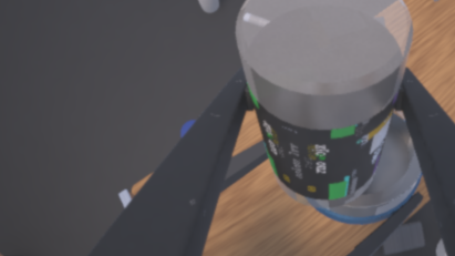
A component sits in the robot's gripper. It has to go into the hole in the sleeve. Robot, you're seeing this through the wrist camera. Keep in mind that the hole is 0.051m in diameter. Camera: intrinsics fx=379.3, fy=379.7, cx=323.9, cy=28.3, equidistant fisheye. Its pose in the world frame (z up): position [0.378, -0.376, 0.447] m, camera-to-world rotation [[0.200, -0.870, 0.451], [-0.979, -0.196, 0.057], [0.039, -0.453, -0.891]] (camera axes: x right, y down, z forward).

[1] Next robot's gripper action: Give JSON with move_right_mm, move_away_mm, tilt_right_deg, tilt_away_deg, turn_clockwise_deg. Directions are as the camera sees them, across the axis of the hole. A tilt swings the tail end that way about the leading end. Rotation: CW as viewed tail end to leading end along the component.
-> {"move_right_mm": 16.7, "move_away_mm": 8.8, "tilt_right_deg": -2, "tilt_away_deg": 0, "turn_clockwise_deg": 0}
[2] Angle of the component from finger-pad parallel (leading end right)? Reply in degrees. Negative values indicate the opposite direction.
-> 0
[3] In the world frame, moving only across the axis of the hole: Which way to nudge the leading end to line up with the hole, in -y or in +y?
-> -y
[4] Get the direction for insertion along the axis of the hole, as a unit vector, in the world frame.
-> [-0.27, -0.13, -0.95]
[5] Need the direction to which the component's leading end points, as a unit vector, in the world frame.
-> [-0.28, -0.09, -0.96]
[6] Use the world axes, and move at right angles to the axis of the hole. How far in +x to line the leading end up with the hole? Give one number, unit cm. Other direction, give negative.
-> 1.14
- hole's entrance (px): [360, 144]
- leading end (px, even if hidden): [324, 160]
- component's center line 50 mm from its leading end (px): [324, 101]
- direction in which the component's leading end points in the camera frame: [0.00, 0.69, 0.72]
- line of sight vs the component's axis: 24°
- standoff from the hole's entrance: 0.10 cm
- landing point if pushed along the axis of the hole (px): [324, 161]
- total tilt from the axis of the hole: 2°
